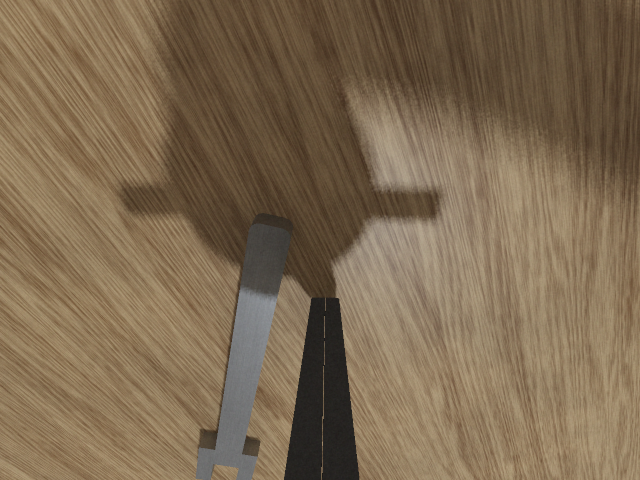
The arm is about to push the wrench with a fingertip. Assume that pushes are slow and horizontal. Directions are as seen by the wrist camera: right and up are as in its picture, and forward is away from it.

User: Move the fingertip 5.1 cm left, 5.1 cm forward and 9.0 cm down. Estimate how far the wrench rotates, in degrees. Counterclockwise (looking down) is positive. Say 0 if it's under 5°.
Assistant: 0

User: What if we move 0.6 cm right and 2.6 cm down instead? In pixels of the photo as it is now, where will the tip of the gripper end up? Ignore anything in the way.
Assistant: (338, 356)

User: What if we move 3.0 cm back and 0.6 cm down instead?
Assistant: (326, 332)

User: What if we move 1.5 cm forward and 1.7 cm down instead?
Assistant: (324, 329)
